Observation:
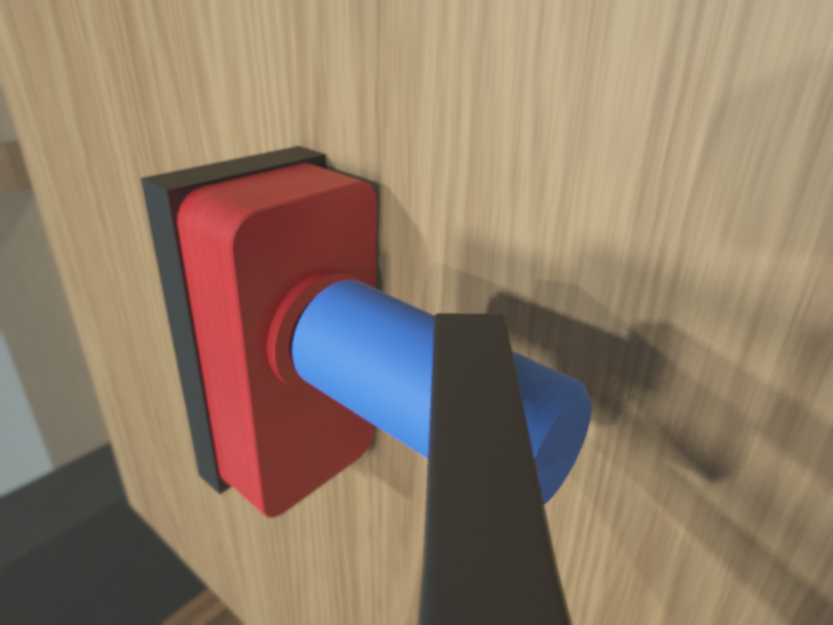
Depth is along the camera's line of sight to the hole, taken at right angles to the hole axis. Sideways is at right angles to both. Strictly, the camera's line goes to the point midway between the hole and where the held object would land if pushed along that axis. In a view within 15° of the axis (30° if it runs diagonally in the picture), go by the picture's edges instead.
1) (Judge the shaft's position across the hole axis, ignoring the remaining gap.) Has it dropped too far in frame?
No
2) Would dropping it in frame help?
Yes
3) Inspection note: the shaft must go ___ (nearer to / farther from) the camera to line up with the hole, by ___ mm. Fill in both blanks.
Farther from, 28.2 mm
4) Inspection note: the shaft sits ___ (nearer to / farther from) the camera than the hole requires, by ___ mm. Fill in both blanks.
Nearer to, 28.2 mm
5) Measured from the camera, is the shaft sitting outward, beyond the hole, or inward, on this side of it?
Inward
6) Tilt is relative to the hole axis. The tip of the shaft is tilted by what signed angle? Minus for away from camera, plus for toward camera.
-2°
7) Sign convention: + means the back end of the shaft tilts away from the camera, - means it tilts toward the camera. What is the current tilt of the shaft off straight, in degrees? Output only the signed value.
-2
